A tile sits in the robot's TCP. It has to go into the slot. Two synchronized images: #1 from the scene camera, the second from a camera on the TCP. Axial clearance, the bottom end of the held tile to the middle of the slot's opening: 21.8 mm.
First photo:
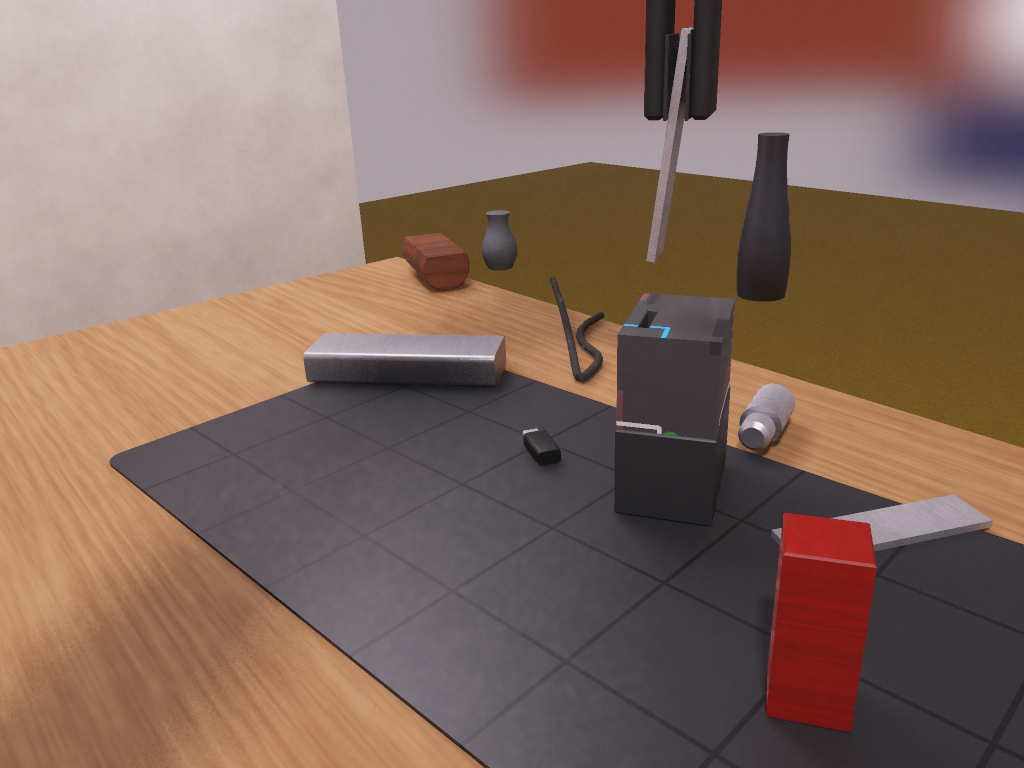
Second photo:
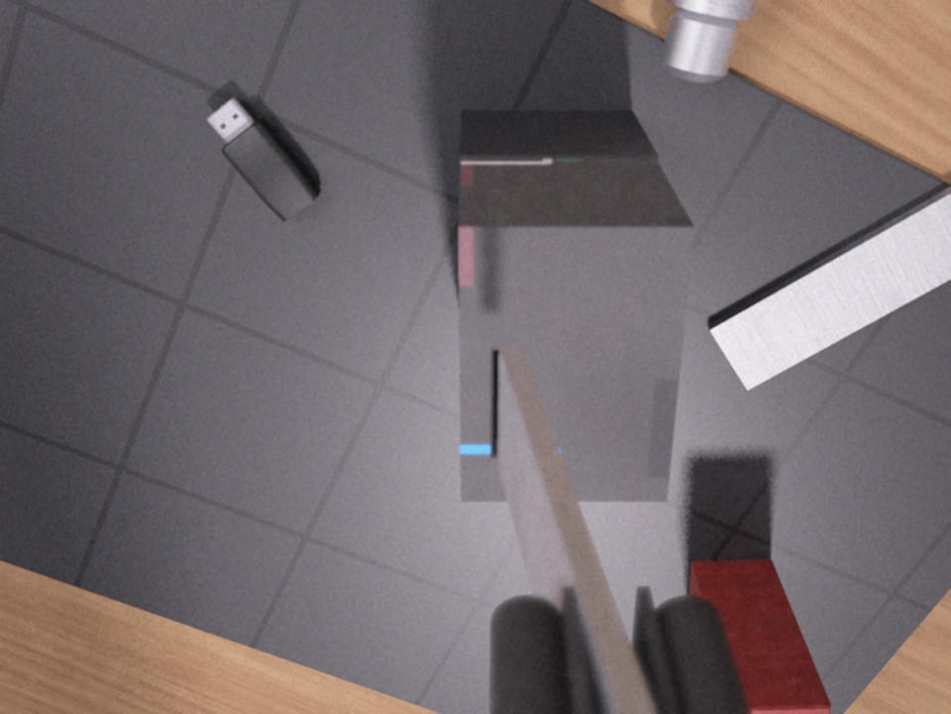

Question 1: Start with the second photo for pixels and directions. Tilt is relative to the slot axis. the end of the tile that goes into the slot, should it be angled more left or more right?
right
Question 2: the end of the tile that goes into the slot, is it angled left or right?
left
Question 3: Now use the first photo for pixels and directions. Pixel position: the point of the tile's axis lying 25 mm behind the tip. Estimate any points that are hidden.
(664, 191)
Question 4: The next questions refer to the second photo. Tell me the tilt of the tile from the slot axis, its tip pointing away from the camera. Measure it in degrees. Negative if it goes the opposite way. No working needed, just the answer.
-0.6
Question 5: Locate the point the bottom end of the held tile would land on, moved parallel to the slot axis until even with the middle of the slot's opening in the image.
(504, 342)
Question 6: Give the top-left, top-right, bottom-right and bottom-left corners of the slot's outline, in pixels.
(493, 350), (516, 350), (514, 455), (492, 455)
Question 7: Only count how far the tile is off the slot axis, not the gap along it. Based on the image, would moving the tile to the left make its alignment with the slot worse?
No
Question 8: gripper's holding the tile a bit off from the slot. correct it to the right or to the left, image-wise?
to the left
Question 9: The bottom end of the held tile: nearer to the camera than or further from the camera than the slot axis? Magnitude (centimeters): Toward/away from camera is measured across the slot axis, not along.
1.19 cm nearer
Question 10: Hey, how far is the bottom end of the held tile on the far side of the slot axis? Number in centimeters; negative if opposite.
-1.19
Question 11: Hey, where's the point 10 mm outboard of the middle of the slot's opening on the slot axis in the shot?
(505, 434)
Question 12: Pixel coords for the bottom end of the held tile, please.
(508, 406)
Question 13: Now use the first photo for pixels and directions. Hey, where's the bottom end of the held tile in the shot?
(655, 255)
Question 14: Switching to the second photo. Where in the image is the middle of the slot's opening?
(504, 404)
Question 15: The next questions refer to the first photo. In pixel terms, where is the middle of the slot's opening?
(648, 318)
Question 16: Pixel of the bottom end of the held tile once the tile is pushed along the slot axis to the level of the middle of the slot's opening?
(653, 309)
